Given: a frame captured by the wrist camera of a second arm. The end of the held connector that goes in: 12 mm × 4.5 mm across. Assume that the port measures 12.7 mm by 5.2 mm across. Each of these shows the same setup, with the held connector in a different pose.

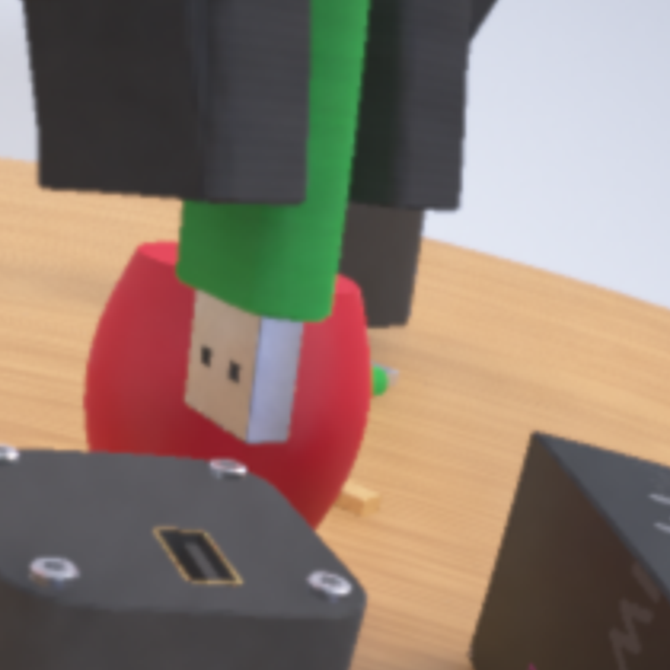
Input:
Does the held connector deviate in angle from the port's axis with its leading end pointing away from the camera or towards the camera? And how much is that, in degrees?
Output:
Away, 1°

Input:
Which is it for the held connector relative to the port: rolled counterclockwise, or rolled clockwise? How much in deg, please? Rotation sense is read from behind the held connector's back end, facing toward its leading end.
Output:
Counterclockwise, 11°

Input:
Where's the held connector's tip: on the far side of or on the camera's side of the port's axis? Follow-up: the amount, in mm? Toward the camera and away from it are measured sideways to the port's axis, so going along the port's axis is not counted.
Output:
Camera's side, 4.3 mm

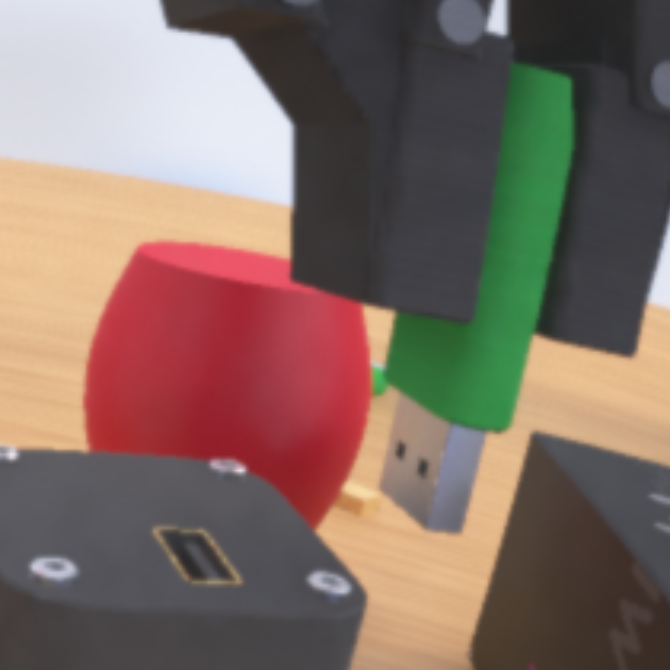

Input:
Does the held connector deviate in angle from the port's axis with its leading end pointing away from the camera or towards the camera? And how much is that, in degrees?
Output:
Towards, 1°

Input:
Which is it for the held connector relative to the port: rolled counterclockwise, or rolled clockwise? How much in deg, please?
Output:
0°

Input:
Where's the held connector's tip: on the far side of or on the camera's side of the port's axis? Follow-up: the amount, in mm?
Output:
Far side, 10.6 mm

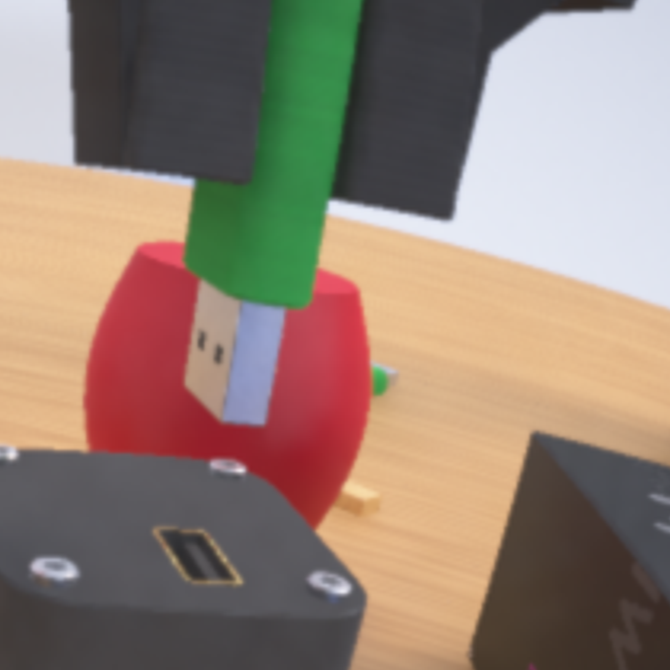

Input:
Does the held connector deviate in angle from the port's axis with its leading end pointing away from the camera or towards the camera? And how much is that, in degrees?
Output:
0°

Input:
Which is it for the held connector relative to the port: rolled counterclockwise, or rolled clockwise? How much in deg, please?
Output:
0°

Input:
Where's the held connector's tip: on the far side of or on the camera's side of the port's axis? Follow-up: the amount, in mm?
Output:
0.0 mm

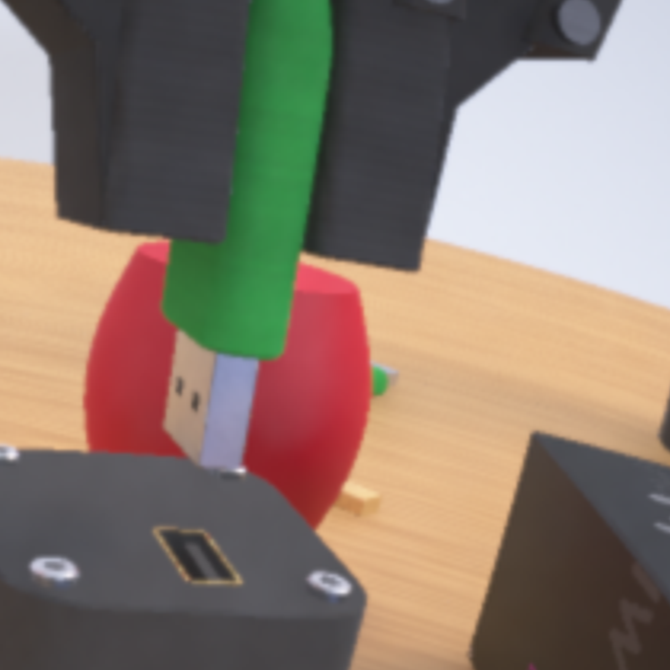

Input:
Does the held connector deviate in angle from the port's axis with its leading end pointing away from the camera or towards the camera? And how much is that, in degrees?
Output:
0°

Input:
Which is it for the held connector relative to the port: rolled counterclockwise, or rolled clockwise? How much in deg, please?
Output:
0°

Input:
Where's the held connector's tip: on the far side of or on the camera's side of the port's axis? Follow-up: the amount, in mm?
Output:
Far side, 3.4 mm

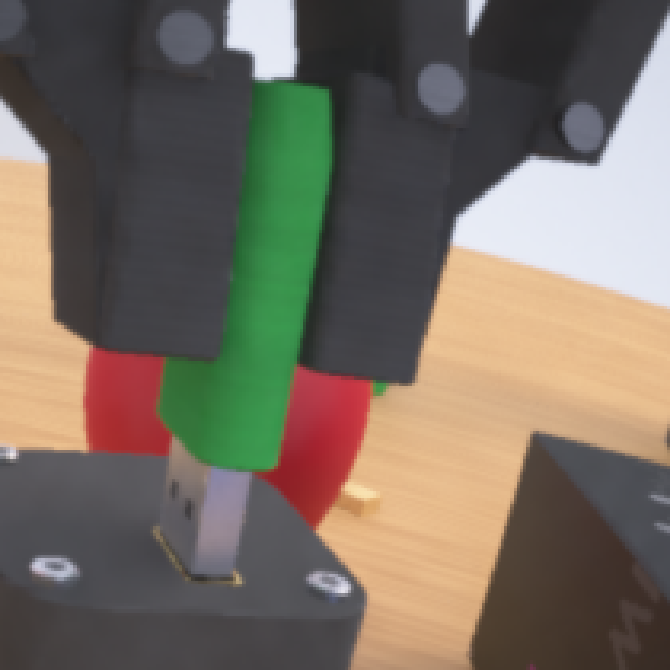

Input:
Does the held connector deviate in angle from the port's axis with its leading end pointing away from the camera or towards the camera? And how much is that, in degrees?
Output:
0°

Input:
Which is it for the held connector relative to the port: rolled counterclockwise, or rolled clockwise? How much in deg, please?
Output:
0°

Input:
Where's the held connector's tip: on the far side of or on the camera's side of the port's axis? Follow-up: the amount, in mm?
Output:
Far side, 0.1 mm

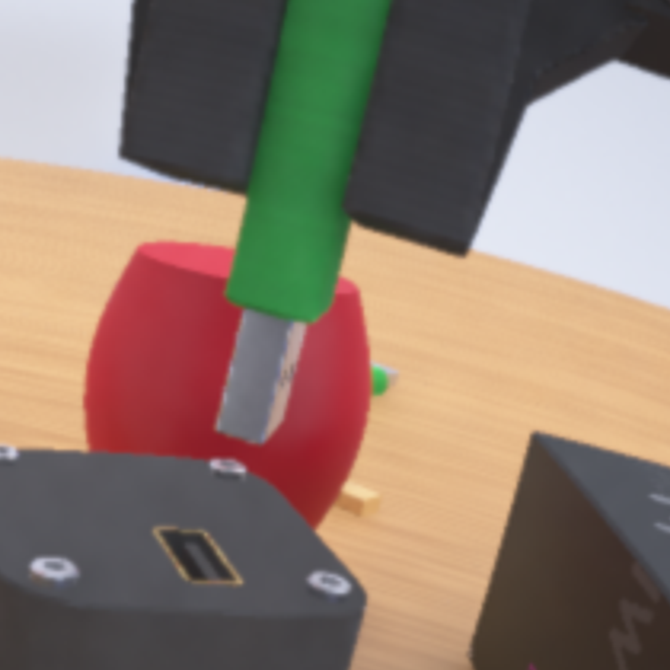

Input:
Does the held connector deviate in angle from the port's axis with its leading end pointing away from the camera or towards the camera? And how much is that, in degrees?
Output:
Towards, 2°

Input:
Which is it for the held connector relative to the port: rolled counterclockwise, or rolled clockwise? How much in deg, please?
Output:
Clockwise, 30°

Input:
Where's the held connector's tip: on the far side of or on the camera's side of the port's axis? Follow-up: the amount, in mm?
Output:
Camera's side, 3.0 mm

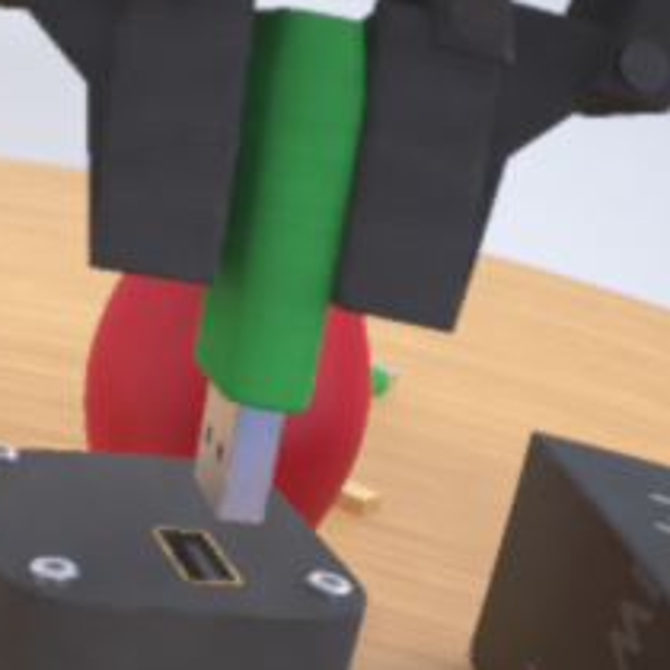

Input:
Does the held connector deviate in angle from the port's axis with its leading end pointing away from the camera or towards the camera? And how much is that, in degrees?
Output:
0°

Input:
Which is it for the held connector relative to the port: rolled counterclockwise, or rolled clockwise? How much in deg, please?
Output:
Clockwise, 6°

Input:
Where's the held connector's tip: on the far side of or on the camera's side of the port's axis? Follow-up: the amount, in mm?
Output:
Camera's side, 1.1 mm

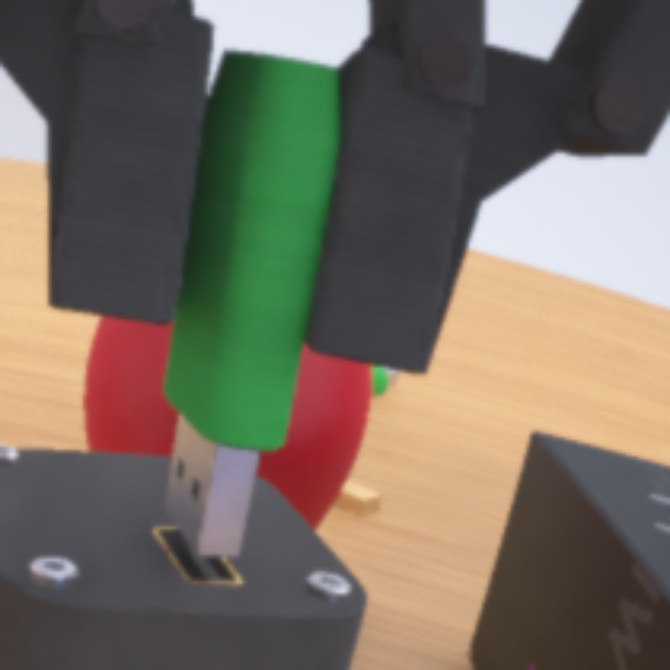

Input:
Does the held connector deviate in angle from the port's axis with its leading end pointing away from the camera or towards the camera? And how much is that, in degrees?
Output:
0°

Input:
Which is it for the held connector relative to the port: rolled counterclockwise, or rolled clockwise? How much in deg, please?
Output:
0°

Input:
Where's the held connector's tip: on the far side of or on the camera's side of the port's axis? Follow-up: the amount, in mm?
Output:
0.0 mm
